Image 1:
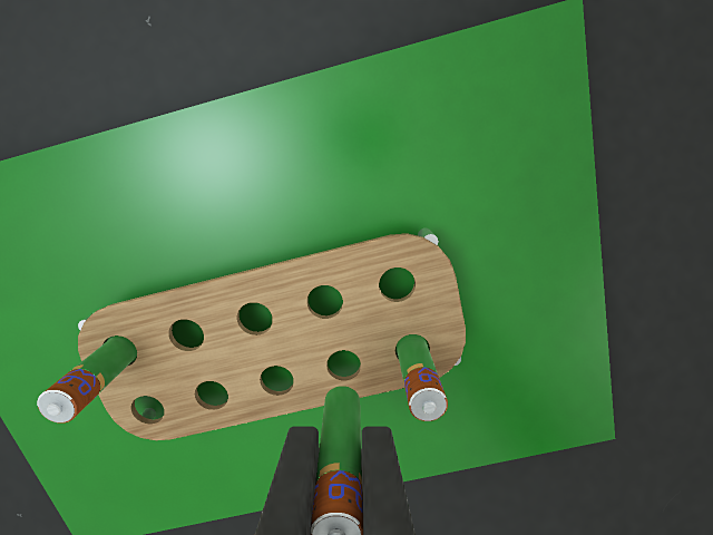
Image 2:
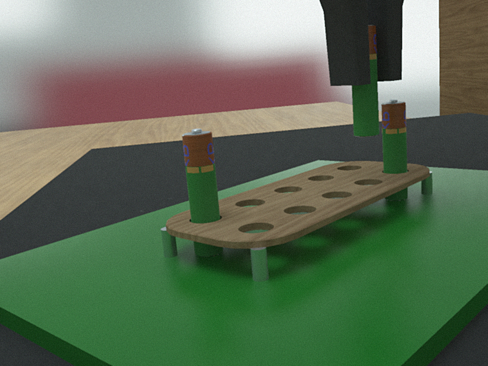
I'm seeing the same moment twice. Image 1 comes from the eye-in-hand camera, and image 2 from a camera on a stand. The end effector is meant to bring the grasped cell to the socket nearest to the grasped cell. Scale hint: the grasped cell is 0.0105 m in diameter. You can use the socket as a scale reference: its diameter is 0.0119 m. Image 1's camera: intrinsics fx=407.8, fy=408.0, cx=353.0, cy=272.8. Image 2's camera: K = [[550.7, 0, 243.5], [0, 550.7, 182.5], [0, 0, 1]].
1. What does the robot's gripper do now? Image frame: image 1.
It's lined up and straight, so slide it straight in.
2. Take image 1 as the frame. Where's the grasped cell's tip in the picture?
(342, 400)
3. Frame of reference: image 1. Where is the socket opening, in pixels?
(343, 365)
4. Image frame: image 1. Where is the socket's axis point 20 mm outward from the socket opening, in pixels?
(342, 400)
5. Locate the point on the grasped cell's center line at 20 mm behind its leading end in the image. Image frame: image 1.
(340, 448)
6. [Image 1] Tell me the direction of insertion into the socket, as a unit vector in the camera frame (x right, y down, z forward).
[0.00, -0.30, 0.95]
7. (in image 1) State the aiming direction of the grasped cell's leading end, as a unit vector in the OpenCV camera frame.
[0.00, -0.30, 0.95]
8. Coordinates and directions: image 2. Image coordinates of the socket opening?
(368, 182)
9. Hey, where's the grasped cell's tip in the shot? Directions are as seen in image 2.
(366, 135)
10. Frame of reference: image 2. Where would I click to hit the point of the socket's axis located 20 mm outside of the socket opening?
(366, 135)
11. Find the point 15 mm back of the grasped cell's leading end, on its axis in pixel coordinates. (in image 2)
(365, 99)
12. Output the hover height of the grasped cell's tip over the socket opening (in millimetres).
20.1
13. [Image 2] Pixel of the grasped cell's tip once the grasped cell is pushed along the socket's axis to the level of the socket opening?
(368, 182)
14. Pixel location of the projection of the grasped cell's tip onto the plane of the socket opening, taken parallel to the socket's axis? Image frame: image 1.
(343, 365)
